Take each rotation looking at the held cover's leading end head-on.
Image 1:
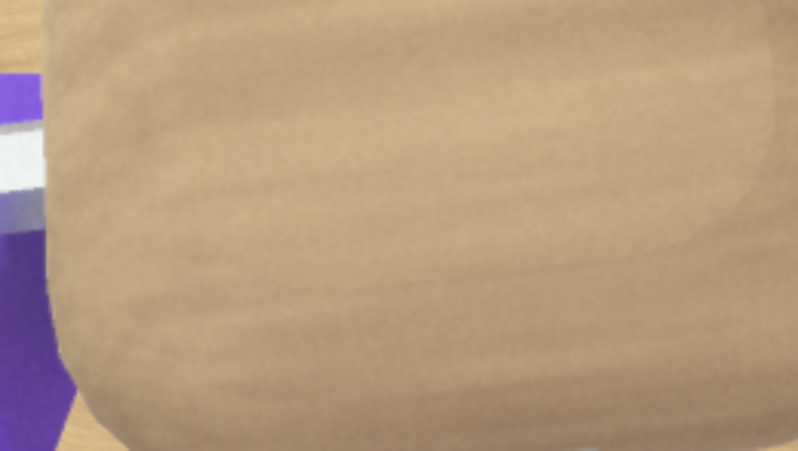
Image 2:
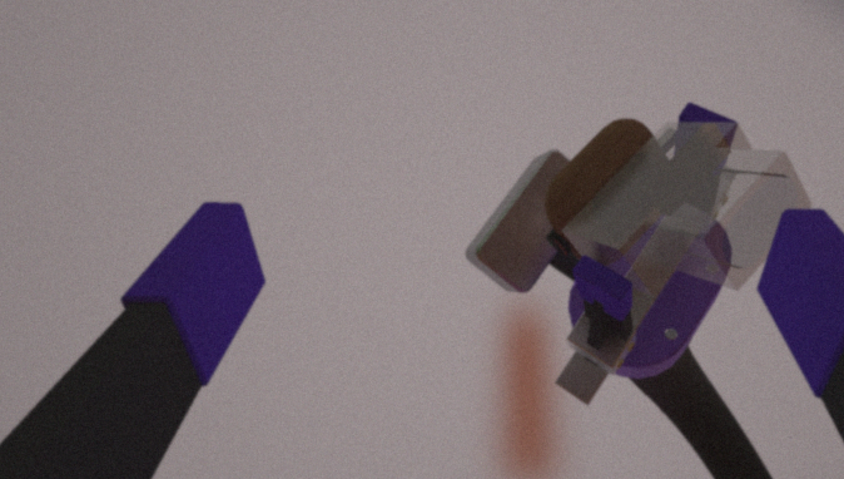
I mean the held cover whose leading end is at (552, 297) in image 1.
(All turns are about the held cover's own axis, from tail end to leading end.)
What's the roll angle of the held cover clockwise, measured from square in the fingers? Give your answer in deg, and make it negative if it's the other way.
7

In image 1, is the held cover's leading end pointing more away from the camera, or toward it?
Away
